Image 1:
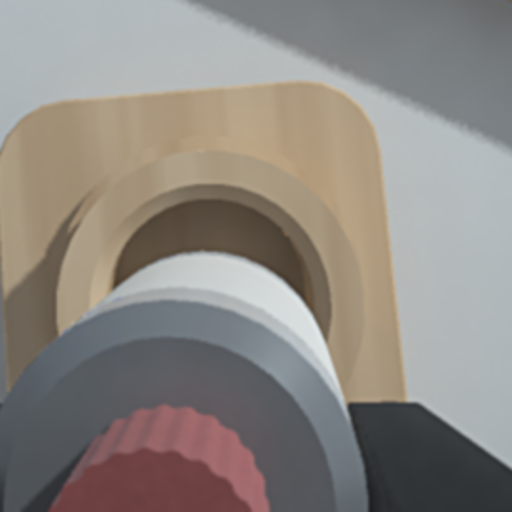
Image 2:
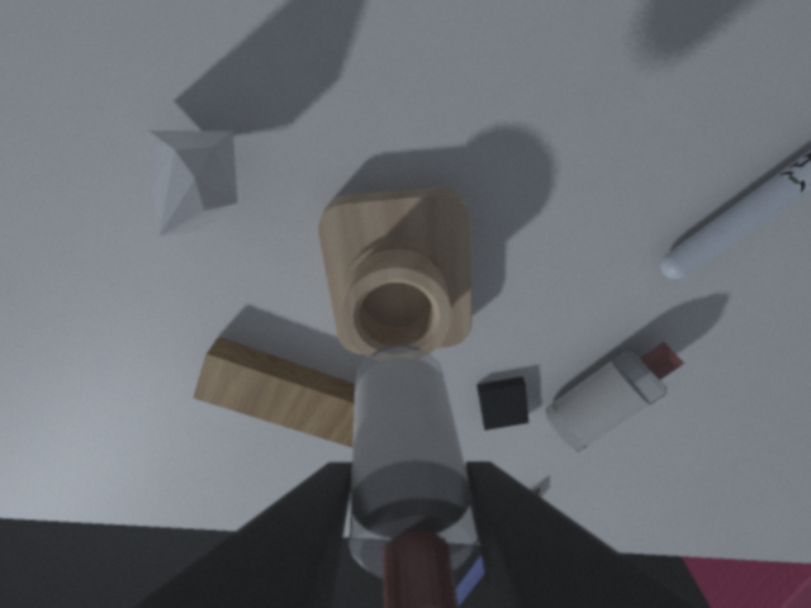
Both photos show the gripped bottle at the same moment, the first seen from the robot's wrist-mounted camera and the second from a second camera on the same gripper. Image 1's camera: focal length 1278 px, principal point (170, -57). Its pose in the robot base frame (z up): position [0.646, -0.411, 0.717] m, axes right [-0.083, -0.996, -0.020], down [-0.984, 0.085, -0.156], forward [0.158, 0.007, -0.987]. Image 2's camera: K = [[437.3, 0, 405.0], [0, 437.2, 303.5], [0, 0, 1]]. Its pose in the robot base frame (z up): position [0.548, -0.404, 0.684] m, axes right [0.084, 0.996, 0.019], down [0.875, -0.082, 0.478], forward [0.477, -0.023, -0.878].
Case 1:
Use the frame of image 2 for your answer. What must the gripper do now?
Swing the gripped bottle's rear end 3° left, pivoting on its leading end. Shift the gripped bottle 0.0023 m away from the camera. Then guide it straight in.

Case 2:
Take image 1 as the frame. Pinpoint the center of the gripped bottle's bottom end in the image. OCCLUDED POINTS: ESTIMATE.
(206, 376)

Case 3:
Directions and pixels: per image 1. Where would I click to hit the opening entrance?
(210, 306)

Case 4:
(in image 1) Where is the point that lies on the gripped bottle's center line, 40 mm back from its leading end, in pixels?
(179, 472)

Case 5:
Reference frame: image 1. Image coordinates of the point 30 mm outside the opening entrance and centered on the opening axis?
(213, 342)

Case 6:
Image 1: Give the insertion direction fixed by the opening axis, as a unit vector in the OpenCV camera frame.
[0.02, 0.16, 0.99]

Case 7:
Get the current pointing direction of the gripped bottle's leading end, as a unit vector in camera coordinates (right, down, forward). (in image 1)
[0.07, 0.17, 0.98]

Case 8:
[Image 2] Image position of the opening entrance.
(396, 318)

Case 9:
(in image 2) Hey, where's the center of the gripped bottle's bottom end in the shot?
(399, 376)

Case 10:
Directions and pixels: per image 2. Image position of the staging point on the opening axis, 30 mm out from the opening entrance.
(396, 370)

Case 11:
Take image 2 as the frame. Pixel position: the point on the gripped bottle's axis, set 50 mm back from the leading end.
(416, 553)

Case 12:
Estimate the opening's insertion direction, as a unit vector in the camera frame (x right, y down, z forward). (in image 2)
[-0.02, -0.48, 0.88]

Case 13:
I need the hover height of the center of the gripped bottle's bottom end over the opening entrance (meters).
0.0359 m

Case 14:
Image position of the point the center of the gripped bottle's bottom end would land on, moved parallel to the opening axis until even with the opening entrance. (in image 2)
(398, 312)

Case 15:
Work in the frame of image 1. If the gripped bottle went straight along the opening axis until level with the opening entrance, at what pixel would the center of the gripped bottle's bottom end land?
(204, 325)

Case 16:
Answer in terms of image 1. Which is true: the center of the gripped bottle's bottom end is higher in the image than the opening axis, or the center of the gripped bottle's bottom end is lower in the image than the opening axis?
lower

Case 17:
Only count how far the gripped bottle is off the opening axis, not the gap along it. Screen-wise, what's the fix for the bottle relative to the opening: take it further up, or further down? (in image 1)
Take it further up on the screen.
